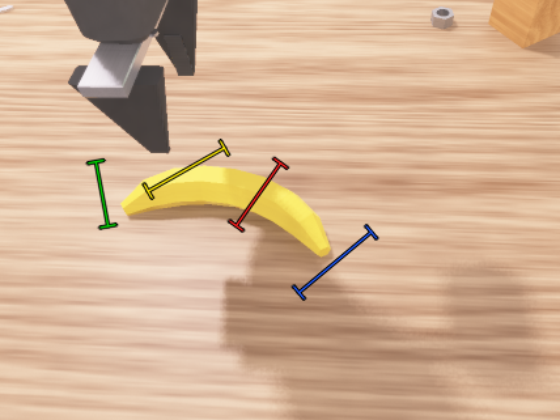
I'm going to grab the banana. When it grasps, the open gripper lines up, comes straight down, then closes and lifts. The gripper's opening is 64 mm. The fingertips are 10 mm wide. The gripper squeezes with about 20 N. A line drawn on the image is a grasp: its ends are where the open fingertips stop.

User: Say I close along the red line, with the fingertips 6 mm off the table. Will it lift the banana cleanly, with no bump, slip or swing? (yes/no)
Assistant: yes
